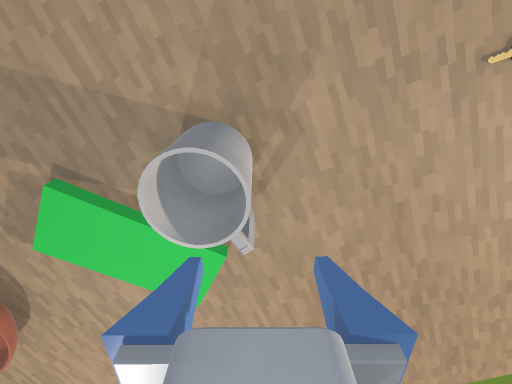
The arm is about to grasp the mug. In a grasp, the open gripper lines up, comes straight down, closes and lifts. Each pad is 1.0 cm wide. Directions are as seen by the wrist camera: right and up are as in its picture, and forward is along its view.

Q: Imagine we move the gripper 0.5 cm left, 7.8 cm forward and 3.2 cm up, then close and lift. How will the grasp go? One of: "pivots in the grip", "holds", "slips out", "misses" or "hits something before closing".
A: holds
